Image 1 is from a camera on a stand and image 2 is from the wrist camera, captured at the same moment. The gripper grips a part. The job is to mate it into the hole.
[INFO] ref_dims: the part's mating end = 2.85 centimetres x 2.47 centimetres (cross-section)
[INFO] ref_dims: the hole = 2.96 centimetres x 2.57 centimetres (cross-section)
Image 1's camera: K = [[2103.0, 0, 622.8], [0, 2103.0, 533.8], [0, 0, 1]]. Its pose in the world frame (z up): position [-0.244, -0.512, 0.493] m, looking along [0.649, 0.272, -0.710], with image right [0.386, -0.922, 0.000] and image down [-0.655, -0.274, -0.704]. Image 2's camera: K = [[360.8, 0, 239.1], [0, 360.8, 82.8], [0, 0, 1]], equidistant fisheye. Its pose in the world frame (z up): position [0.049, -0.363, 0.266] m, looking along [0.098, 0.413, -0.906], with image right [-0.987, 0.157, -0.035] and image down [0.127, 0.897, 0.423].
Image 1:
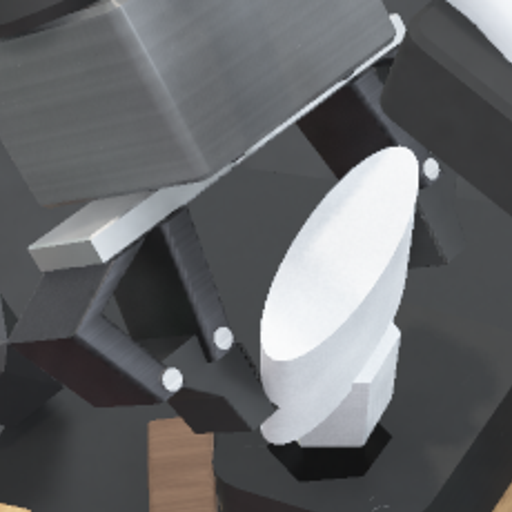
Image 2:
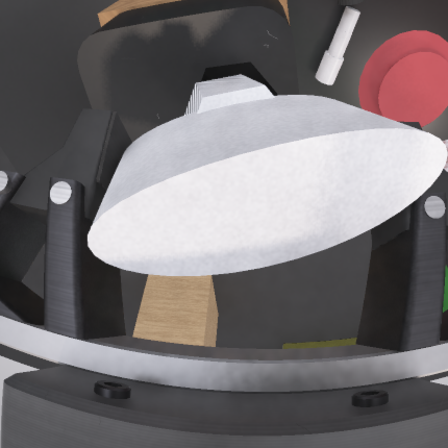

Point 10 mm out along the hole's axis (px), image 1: (325, 410)
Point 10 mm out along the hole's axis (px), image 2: (232, 114)
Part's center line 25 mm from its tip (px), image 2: (238, 136)
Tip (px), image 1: (329, 400)
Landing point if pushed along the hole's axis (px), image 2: (227, 100)
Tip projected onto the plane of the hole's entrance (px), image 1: (334, 434)
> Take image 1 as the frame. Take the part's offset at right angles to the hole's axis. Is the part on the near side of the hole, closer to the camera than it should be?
No
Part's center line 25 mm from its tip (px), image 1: (334, 348)
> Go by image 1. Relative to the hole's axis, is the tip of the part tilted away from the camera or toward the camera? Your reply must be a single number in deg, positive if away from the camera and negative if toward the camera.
21.7
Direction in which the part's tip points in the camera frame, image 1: [-0.16, 0.41, 0.90]
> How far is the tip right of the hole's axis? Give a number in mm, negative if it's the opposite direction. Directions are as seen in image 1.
1.3
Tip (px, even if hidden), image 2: (224, 116)
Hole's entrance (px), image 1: (329, 441)
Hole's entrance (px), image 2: (234, 99)
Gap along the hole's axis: 10.8 mm
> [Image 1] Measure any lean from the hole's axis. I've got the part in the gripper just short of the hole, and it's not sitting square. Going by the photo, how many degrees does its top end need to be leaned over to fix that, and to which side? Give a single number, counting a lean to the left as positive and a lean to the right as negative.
5.6°
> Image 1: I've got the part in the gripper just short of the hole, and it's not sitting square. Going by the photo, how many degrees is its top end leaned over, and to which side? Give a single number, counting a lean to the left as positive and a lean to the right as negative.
-5.6°
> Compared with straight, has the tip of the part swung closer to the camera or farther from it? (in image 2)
farther
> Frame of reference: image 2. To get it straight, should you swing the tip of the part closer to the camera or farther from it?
closer
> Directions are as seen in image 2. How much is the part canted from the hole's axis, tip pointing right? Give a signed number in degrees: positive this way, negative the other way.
-9.6
